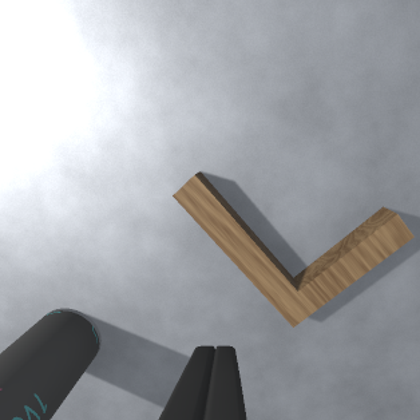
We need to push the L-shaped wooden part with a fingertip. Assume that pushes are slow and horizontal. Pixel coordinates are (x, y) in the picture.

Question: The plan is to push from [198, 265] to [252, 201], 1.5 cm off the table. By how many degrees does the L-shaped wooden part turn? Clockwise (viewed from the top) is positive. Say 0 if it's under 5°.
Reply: 28
